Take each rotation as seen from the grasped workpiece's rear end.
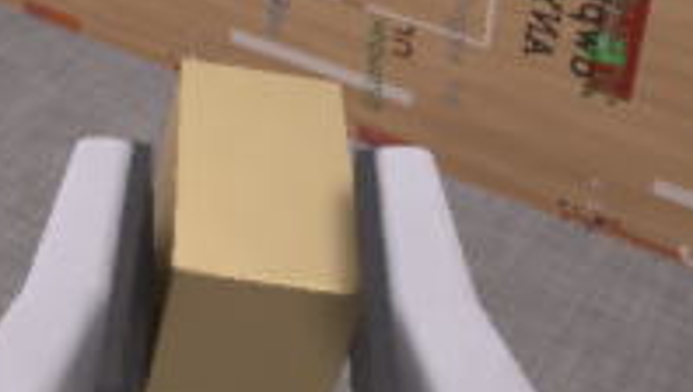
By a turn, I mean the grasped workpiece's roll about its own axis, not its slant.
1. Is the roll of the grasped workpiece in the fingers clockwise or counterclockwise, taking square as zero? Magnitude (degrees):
clockwise, 10°
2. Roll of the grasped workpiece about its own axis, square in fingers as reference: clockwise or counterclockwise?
clockwise
